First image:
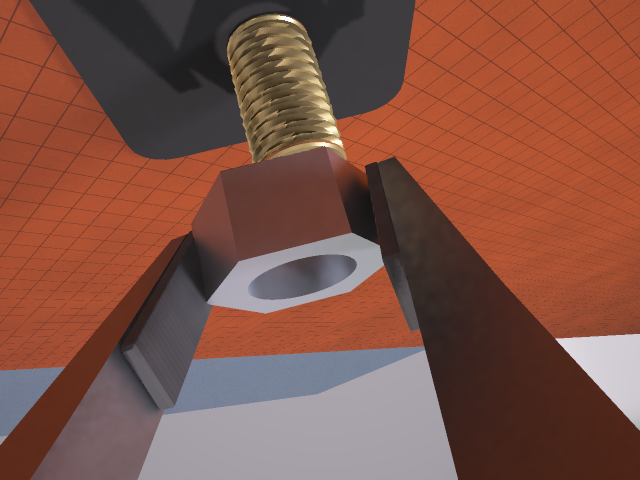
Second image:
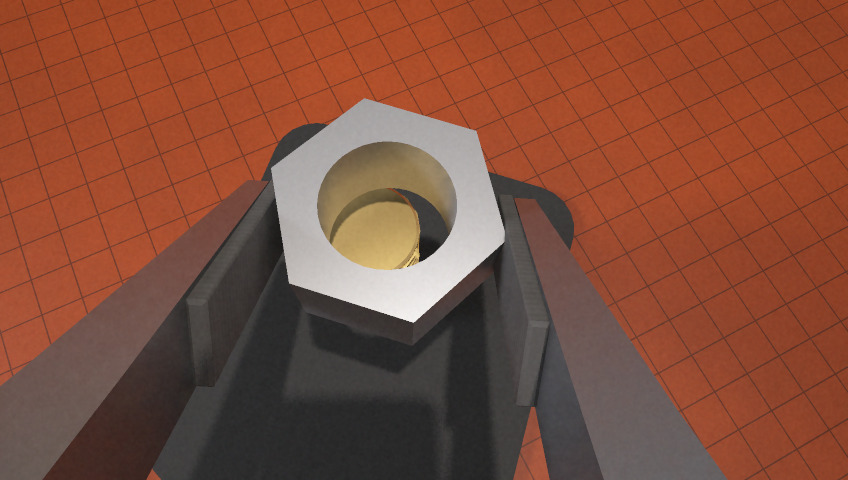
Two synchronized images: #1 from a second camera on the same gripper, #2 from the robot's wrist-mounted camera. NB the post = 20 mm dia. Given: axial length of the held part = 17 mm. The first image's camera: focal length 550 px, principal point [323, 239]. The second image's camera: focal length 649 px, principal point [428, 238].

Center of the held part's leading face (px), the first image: [282, 199]
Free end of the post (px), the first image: [303, 171]
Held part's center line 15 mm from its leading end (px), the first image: [300, 268]
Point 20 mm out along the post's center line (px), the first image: [327, 257]
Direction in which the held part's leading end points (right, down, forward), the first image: [-0.25, -0.89, 0.38]
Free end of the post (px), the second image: [367, 229]
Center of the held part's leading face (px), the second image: [389, 242]
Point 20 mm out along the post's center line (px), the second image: [361, 183]
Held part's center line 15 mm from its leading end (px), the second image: [387, 208]
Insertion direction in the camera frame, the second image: [-0.04, 0.35, 0.94]
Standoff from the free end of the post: 7 mm
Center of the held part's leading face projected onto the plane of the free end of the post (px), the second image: [390, 256]
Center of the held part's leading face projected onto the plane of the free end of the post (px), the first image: [274, 168]

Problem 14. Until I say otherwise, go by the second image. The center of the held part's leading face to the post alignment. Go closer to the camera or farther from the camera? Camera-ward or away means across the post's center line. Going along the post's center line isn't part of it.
Farther

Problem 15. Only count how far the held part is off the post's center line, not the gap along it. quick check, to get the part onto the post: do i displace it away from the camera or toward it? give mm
away from the camera, 6 mm
